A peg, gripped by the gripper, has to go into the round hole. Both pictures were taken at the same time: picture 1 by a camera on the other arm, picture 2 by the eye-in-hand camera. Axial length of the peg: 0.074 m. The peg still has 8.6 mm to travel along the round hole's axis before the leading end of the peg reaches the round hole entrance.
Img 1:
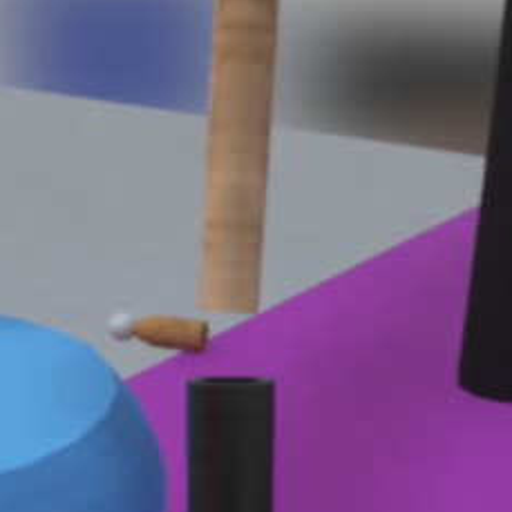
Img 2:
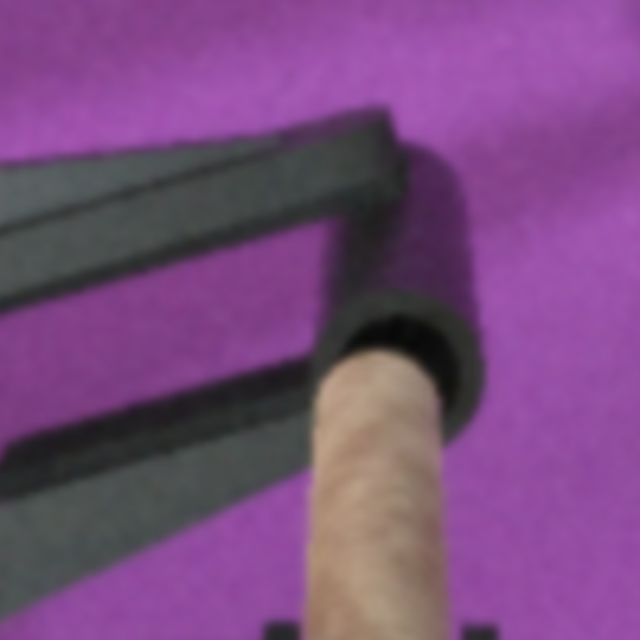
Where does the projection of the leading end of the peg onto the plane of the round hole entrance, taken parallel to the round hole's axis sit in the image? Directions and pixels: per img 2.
(378, 377)

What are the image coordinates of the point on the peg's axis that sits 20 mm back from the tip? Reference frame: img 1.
(238, 140)

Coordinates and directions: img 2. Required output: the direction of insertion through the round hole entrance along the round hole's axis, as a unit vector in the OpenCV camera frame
[0.00, -0.26, 0.97]

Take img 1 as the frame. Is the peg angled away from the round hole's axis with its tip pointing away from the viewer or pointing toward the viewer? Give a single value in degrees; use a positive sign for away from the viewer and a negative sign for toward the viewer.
1

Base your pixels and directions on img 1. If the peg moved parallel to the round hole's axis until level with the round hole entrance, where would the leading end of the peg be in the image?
(228, 380)

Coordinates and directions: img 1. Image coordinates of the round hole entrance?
(230, 379)

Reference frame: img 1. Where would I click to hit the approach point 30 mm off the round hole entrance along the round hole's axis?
(230, 128)

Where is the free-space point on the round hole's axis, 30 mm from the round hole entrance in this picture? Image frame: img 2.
(399, 507)

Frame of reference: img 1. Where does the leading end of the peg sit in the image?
(227, 310)

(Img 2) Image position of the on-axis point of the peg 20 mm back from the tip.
(377, 524)

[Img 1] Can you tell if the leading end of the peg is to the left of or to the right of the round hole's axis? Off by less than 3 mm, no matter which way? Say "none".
none

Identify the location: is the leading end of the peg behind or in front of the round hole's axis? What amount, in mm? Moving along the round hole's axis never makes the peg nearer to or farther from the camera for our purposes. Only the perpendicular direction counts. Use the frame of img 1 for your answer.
in front, 1.2 mm

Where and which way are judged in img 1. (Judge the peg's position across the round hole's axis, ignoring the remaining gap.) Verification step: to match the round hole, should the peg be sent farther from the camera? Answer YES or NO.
YES

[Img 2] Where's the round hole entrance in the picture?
(397, 375)

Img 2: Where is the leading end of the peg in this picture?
(377, 411)

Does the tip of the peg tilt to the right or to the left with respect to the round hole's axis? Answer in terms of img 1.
left

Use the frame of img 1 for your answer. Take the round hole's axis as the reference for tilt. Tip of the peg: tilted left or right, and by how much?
Left by 4°

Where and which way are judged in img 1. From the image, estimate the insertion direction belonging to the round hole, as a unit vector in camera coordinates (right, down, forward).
[0.00, 0.98, 0.22]

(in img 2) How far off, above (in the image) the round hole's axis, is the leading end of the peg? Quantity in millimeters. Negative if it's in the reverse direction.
-0.1
